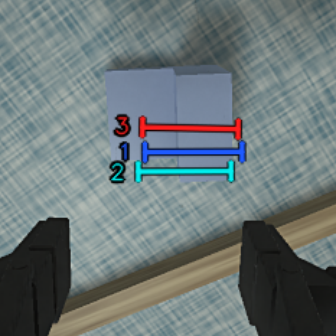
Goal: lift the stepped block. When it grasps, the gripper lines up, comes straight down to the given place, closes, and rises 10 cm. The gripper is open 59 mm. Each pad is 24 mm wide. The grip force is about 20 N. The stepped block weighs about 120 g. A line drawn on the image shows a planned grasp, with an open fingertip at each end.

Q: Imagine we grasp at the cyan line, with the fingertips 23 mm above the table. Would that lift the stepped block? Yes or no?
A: Yes
